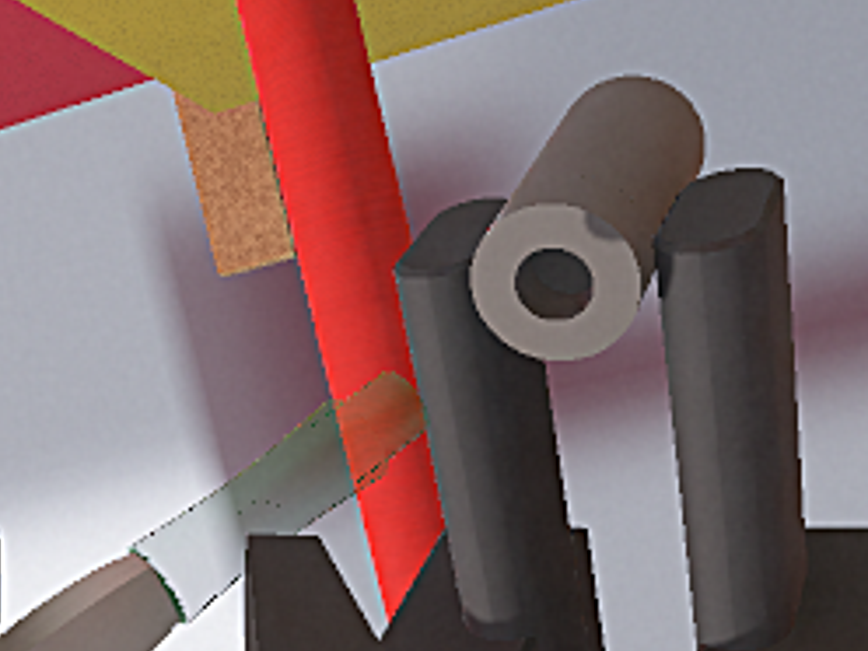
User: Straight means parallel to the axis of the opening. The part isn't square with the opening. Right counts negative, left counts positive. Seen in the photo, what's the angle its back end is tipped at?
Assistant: 20°

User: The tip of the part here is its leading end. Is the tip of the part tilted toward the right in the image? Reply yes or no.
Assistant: yes

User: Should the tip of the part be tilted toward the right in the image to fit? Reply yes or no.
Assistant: no

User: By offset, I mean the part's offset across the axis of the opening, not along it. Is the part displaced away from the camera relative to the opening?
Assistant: Yes

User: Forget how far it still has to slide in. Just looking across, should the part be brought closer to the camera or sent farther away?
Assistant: closer

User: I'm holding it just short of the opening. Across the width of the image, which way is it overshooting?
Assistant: To the left.

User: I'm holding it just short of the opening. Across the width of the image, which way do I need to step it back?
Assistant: To the right.

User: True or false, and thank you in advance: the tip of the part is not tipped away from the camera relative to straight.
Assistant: True

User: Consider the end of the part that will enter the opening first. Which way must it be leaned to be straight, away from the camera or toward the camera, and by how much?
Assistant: Away from the camera, 28°
